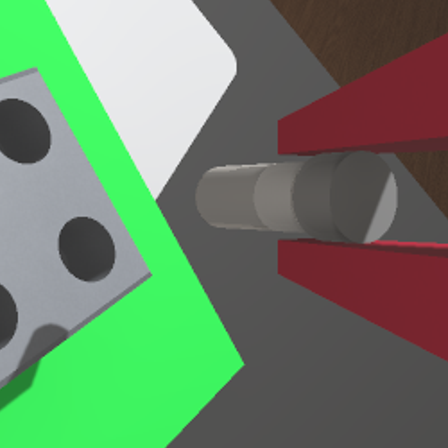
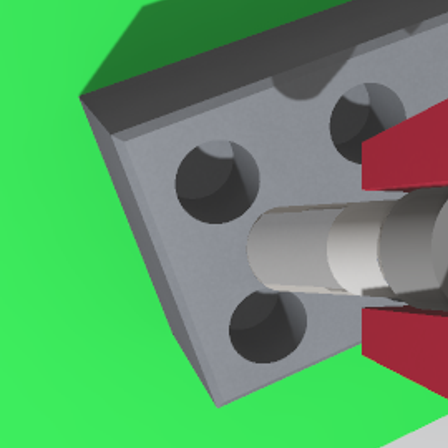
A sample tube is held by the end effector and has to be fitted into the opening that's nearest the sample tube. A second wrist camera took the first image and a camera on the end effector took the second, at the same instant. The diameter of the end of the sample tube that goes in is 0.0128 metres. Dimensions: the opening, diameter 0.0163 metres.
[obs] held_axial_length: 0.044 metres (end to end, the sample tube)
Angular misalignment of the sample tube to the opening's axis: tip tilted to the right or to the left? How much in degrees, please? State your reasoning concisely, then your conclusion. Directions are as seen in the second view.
Tip at (279, 248)
30 mm back along its center line: (404, 248)
If it were straight, that would be at (351, 317)
The difference has a component of 61.0 px to the right
At about 7.28 px/mm, that's 61.0 / 7.28 = 8.4 mm
Its rear end leans asin(8.4 / 30) = 16° that way, so its tip points to the left
Answer: 16° left
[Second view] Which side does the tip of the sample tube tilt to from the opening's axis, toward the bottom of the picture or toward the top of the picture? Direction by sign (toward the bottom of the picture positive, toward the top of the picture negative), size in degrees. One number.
+14
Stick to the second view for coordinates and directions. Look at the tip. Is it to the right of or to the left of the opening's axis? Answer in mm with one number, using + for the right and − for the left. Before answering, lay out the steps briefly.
Tip at (279, 248), opening at (218, 182)
Gap along the axis ≈ 43.5 mm
Pushed straight in, it lands at (209, 181)
Its miss has a component of 8.8 px to the left
Scale that way ≈ 5.26 px/mm
Offset = 8.8 / 5.26 = 1.7 mm
Answer: -1.7
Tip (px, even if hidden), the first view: (219, 197)
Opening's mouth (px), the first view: (87, 249)
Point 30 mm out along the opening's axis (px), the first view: (170, 214)
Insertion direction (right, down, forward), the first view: [-0.76, 0.29, 0.58]
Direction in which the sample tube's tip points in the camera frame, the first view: [-0.63, 0.00, 0.78]
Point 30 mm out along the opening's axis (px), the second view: (264, 225)
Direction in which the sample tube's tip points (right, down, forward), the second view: [-0.63, 0.00, 0.78]
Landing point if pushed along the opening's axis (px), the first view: (93, 249)
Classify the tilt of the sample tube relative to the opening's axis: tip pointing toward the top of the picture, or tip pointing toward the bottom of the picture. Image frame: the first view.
Up
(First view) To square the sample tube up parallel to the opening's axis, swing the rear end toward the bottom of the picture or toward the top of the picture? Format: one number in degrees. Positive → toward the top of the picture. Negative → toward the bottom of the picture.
+12
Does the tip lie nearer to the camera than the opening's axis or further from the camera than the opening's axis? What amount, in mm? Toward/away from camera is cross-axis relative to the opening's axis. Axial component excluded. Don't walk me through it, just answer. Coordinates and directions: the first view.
1.6 mm further
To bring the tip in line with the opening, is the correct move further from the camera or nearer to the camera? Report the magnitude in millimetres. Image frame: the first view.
1.6 mm nearer
